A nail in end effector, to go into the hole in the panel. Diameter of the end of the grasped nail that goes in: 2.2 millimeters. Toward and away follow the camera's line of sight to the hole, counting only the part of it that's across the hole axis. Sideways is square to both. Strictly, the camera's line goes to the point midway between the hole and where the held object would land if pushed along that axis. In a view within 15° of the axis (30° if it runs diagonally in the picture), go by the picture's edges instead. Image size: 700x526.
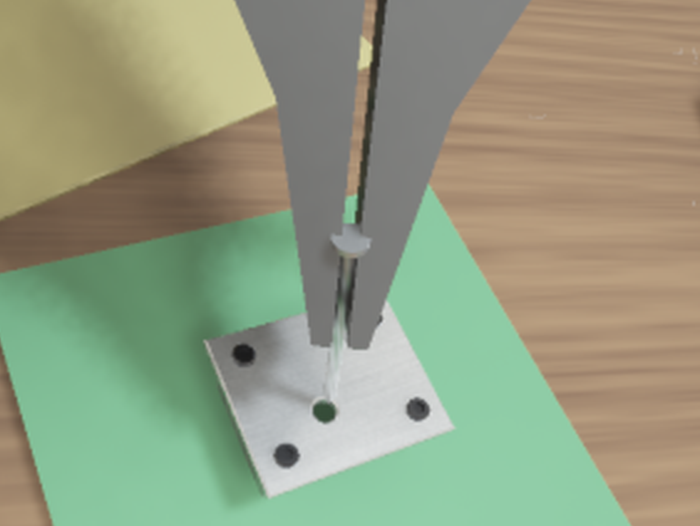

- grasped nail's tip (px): (328, 403)
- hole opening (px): (325, 410)
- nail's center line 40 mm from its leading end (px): (349, 248)
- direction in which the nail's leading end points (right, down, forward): [-0.05, 0.51, 0.86]
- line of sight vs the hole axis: 26 deg
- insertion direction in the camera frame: [-0.19, 0.42, 0.89]
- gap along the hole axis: 1.8 mm
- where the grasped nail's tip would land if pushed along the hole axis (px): (326, 407)
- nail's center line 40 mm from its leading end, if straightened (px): (395, 273)
